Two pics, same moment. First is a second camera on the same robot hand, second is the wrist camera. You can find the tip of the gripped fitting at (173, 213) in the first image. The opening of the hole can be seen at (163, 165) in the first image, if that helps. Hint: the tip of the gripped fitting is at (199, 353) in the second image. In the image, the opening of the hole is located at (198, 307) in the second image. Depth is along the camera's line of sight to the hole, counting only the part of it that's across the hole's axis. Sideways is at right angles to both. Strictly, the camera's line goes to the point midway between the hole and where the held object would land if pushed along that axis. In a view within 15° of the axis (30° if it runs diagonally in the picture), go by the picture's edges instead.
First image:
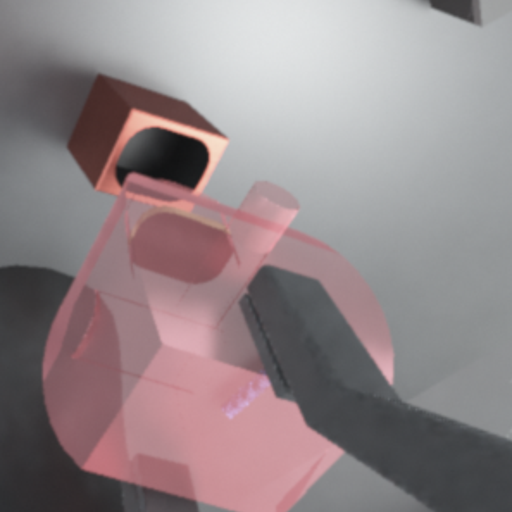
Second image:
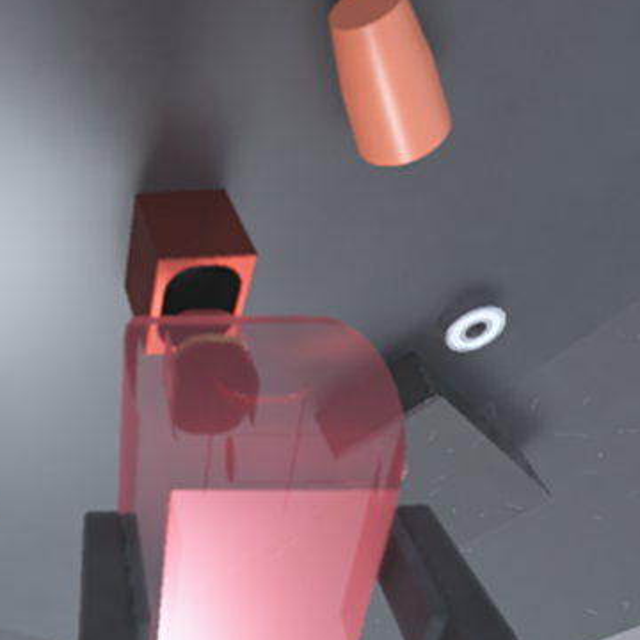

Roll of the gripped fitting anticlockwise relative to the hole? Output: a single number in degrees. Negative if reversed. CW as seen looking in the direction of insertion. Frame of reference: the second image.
1.8
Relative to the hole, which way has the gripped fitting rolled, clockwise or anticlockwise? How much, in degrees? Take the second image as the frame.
anticlockwise, 1.8 degrees
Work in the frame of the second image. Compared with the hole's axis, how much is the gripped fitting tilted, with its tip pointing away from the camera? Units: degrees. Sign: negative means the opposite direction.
15.7
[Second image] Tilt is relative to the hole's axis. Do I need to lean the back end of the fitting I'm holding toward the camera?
No.
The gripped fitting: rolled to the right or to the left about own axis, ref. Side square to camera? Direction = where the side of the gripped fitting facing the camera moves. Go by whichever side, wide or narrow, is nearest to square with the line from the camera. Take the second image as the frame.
right
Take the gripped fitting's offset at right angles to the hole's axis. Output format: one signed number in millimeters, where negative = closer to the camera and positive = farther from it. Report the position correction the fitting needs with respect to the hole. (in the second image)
4.3
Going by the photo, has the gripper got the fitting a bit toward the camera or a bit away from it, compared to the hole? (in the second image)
A bit toward the camera, 4.3 mm.
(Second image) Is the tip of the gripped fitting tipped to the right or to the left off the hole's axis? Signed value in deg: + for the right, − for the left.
1.9
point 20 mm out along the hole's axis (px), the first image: (198, 205)
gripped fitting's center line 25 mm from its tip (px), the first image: (188, 283)
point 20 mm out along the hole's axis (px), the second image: (223, 372)
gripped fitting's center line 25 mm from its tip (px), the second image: (220, 424)
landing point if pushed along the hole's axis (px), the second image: (180, 299)
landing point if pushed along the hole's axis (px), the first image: (145, 179)
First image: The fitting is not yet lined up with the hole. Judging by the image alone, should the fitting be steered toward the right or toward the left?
Toward the right
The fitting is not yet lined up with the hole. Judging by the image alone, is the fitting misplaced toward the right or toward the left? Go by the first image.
Toward the left
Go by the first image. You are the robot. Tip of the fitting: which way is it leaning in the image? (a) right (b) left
a
